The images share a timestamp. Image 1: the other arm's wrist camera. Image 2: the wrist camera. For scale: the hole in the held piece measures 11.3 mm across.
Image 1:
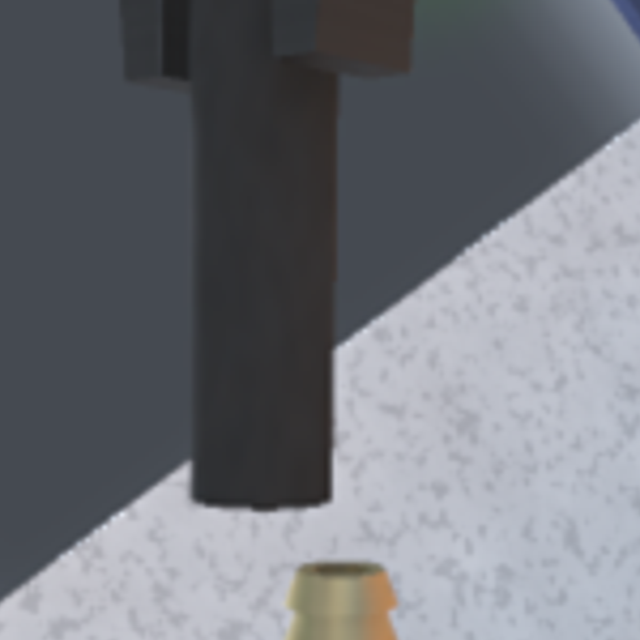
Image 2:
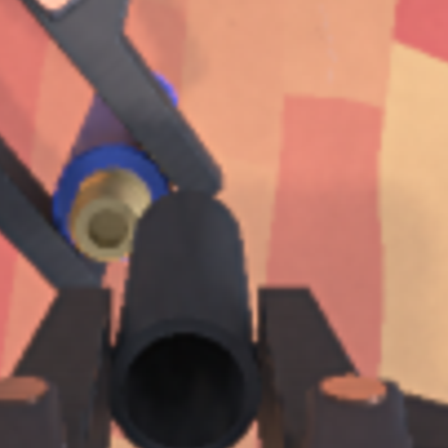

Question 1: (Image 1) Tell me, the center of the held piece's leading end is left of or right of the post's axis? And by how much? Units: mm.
7.7 mm left
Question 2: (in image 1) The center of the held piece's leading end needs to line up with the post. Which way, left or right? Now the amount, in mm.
7.7 mm right
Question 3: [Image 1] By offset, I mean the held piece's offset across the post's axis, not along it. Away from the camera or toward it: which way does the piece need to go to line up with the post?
toward
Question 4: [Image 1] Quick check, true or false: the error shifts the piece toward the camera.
False
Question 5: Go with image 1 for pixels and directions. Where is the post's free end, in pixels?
(341, 568)
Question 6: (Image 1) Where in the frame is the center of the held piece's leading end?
(261, 500)
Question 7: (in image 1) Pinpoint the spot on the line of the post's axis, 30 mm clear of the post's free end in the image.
(341, 246)
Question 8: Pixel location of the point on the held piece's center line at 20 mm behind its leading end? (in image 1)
(263, 297)
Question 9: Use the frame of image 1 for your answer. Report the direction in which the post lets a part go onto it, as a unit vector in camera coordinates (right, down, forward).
[0.00, 0.99, 0.12]
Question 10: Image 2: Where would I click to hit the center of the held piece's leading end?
(187, 242)
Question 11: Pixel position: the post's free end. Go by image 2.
(107, 229)
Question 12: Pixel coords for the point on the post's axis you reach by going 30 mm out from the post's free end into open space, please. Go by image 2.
(92, 296)
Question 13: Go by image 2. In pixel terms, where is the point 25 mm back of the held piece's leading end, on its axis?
(186, 304)
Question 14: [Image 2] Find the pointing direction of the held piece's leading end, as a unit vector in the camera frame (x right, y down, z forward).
[0.00, -0.15, 0.99]
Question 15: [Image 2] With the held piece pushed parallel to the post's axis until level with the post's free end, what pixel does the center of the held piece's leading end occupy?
(187, 232)
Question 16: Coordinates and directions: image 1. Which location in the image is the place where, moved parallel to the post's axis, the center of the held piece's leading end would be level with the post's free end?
(262, 554)
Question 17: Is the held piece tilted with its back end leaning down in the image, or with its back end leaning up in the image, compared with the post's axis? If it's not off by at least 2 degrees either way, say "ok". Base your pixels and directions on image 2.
ok
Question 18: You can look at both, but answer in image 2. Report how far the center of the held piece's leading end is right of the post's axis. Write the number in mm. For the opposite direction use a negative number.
10.6
